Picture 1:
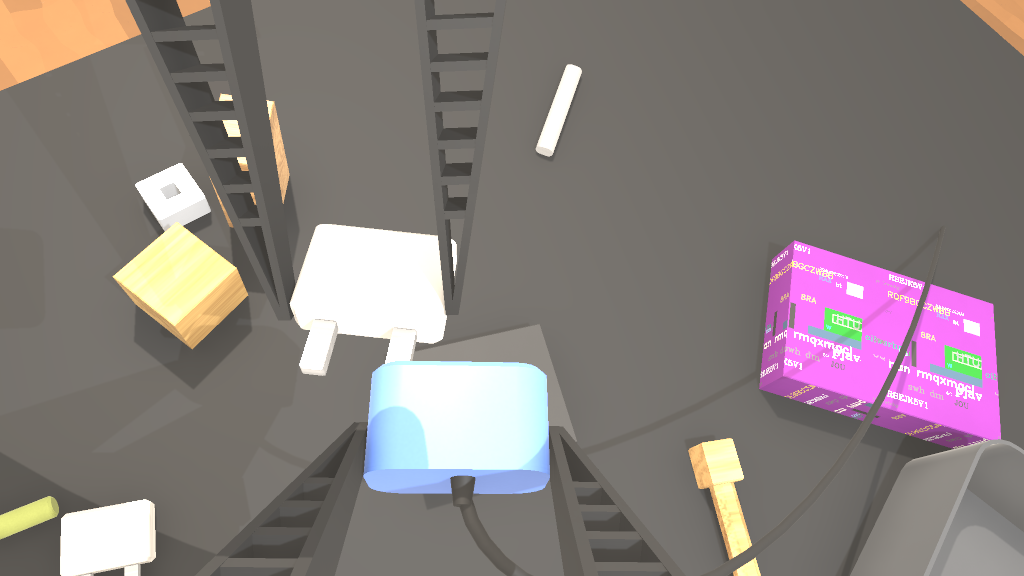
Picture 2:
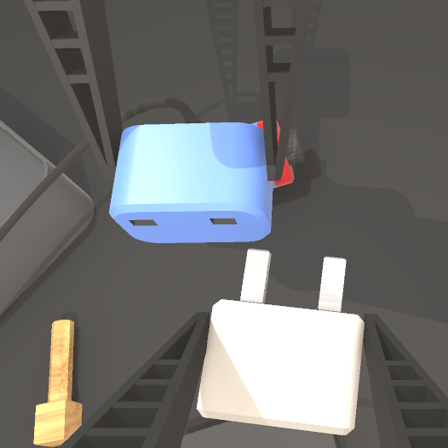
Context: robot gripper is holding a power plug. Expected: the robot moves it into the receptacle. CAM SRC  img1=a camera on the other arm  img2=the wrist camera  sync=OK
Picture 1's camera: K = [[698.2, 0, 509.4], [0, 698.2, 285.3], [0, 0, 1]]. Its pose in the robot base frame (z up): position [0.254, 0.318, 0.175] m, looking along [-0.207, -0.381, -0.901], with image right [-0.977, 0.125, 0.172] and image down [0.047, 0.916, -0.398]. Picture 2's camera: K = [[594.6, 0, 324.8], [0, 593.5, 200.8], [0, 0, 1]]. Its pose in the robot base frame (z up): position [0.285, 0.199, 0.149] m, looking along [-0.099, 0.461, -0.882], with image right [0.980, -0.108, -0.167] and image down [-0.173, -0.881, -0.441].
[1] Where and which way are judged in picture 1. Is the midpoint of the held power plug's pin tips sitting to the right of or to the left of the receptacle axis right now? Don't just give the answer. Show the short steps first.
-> Tip at (353, 376), receptacle at (465, 372)
Gap along the axis ≈ 4.3 mm
Pushed straight in, it lands at (351, 392)
Its miss has a component of 111.8 px to the left
Scale that way ≈ 4.01 px/mm
Offset = 111.8 / 4.01 = 27.9 mm
Final answer: Left
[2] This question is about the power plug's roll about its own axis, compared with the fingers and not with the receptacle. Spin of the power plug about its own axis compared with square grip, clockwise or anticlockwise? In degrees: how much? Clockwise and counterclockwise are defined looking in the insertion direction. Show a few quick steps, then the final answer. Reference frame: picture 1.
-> Across its tip, its midline runs from (300, 370) to (406, 382)
Square in the fingers, that would run from (301, 373) to (406, 380)
So it's rolled about 5° anticlockwise
Final answer: Anticlockwise, 5°
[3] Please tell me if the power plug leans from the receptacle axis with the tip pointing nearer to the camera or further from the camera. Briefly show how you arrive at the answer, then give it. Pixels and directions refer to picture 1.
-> Tip at (353, 376)
30 mm back along its center line: (377, 284)
If it were straight, that would be at (363, 275)
The difference has a component of 6.5 px further from the camera
At about 1.61 px/mm, that's 6.5 / 1.61 = 4.0 mm
Its back end leans asin(4.0 / 30) = 8° that way, so its tip points nearer to the camera
Final answer: Nearer
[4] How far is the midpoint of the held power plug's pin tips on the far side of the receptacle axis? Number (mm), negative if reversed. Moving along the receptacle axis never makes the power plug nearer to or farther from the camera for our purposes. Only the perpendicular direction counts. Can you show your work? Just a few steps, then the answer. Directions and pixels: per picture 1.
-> Picture 1: tip at (353, 376), receptacle at (465, 372)
Picture 2: tip at (297, 254), receptacle at (183, 222)
Let g be the gap along the axis, d the offset away from picture 1's camera, and s the offset to the right in picture 1
s ≈ -27.9 mm
In picture 1 it looks -1.4 mm out along the axis: 0.94 g - 0.34 d - 0.03 s = -1.4
In picture 2 it looks 6.1 mm out along the axis: 0.94 g + 0.32 d + 0.14 s = 6.1
Solving: g = 4.3 mm, d = 18.6 mm
Final answer: +18.6
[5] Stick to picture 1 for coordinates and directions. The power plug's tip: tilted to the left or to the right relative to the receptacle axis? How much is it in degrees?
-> Left, 7°
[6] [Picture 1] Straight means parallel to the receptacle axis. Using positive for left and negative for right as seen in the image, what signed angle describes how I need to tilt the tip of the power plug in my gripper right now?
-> -7°
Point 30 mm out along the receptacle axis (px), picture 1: (467, 264)
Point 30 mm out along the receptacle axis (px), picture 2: (171, 334)
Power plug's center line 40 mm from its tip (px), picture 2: (278, 398)
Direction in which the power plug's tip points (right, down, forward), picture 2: [0.11, -0.96, 0.24]
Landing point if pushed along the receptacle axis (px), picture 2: (297, 240)
